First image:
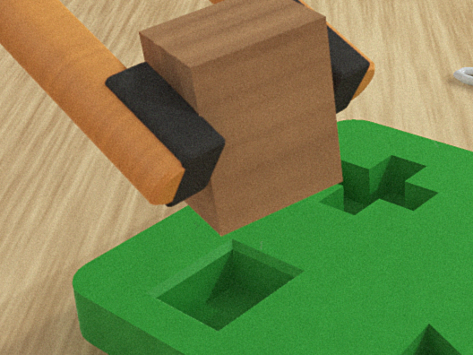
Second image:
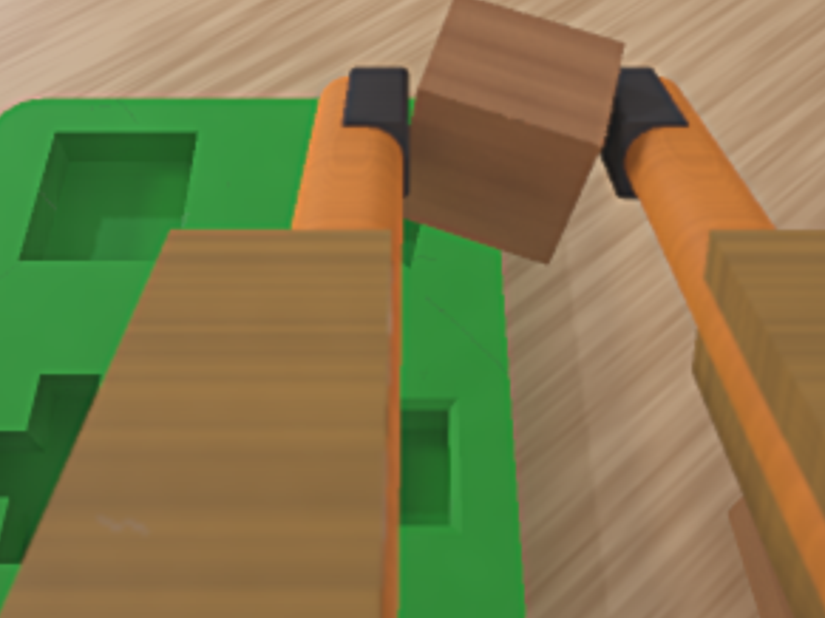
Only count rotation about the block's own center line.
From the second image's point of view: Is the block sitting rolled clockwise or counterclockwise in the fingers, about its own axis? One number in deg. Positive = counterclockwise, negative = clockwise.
-17
